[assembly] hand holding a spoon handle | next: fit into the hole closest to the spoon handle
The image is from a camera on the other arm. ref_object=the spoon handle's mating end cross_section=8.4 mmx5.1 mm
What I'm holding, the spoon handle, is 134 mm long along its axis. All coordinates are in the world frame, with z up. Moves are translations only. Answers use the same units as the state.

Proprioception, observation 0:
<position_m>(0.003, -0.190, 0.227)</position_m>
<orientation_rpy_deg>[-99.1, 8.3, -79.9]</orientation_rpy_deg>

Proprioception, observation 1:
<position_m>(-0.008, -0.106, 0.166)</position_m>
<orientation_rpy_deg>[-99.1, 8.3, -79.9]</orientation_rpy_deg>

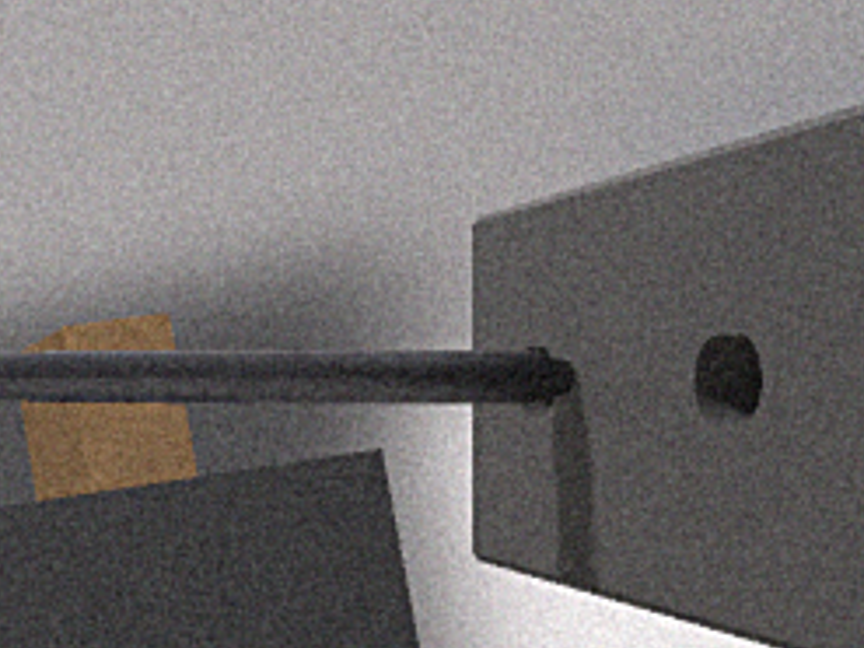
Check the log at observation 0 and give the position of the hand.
(0.003, -0.190, 0.227)
